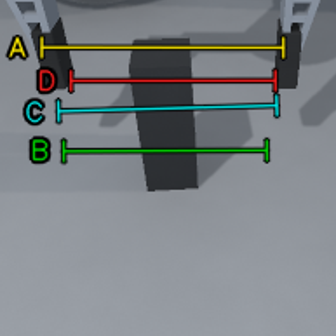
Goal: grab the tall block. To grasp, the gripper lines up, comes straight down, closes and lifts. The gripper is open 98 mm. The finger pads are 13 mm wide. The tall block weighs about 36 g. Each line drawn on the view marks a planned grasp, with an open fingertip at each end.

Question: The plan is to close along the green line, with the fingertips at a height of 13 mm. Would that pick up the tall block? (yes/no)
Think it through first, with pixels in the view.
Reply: Open fingertips: (63, 151) and (266, 150)
Way in: clear.
The fingers overlap it by 53 mm from their tips.
Width at the pads: 24 mm
Once gripped, the pads press on it head-on.
Weight: about 36 g
Center of mass: (167, 118), 1 mm horizontally from the middle of where it's gripped
The pads can hold that.
Answer: yes
